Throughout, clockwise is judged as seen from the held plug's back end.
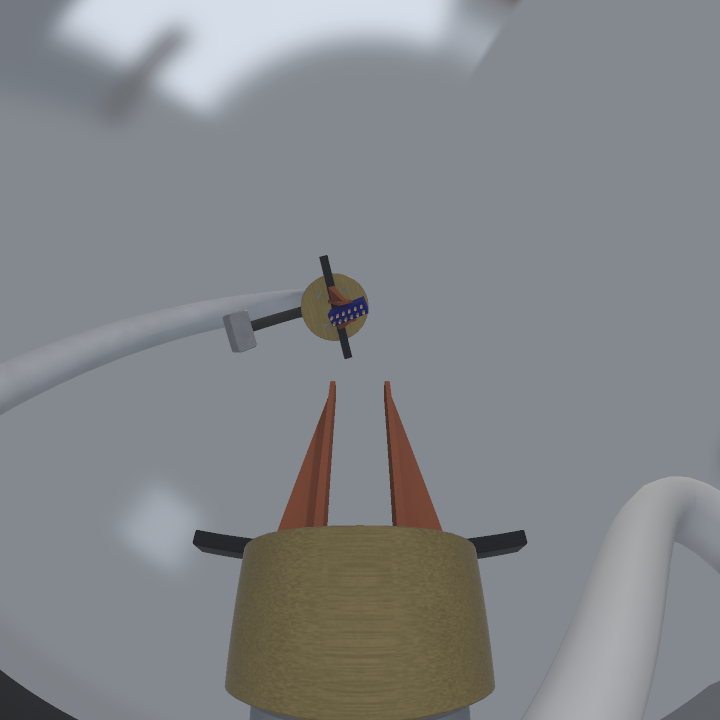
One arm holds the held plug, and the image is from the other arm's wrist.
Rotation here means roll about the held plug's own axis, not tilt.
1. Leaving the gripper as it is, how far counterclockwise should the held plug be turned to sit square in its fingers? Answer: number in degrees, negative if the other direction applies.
9
